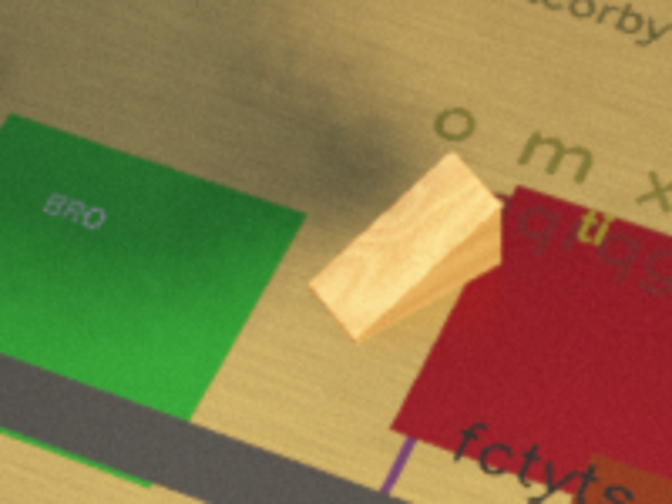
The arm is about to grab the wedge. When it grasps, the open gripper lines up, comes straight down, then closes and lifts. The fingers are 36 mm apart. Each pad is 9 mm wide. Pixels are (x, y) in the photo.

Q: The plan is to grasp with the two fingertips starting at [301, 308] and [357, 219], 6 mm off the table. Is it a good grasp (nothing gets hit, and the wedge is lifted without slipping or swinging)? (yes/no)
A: no
